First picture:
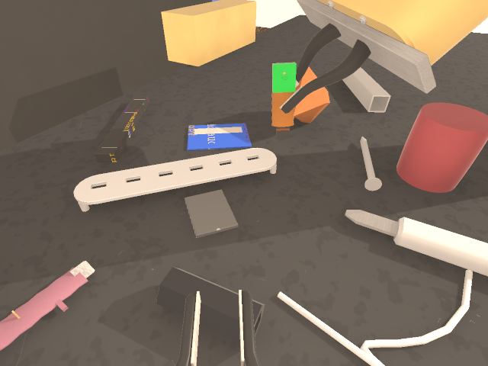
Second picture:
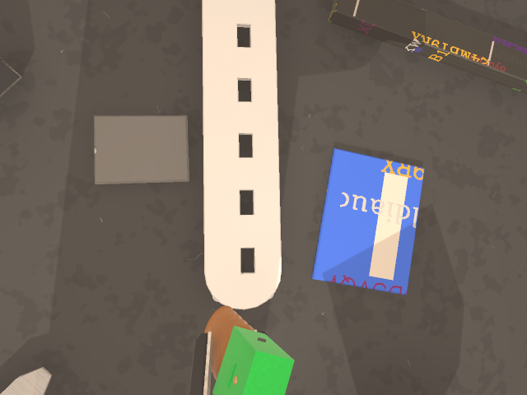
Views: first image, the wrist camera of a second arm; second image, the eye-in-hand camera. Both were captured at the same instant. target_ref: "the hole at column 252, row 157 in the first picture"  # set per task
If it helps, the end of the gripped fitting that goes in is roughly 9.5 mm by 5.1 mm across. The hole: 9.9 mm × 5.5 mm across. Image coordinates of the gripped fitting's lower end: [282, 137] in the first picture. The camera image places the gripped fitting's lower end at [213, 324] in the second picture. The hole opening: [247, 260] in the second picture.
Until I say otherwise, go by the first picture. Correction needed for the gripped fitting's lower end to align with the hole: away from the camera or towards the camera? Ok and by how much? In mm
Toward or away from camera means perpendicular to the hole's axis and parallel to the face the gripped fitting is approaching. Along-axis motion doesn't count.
away, 4.9 mm
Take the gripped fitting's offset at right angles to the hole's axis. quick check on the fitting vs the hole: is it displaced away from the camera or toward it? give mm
toward the camera, 4.9 mm
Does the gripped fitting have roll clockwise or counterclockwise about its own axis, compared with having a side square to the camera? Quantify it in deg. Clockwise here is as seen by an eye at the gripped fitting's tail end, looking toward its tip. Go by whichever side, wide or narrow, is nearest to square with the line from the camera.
Unclear from this view: probably between 0° and 35° counterclockwise. I'd look again from closer, or from another side.
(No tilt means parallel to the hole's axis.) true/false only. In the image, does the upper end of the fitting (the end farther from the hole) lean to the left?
true
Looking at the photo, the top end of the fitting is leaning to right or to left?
left
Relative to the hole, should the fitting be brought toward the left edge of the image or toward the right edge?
It should be brought toward the left edge.
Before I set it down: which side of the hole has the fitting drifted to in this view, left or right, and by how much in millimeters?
Right, 21.6 millimeters
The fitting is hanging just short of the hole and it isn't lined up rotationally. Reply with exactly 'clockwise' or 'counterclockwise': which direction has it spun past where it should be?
clockwise
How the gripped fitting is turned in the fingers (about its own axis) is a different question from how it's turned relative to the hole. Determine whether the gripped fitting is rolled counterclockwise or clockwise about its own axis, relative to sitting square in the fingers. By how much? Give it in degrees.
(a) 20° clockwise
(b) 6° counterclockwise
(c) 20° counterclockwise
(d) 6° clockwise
a
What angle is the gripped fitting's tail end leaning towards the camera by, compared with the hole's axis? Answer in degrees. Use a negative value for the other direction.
-9
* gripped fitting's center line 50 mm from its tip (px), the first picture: [283, 65]
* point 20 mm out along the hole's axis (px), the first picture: [253, 135]
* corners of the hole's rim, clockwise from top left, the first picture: [246, 156], [257, 154], [259, 158], [248, 160]
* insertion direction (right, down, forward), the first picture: [-0.02, 0.77, 0.63]
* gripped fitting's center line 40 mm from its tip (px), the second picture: [247, 373]
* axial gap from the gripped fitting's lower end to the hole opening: 23.0 mm
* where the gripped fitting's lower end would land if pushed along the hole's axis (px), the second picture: [213, 307]
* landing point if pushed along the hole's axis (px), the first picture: [279, 162]
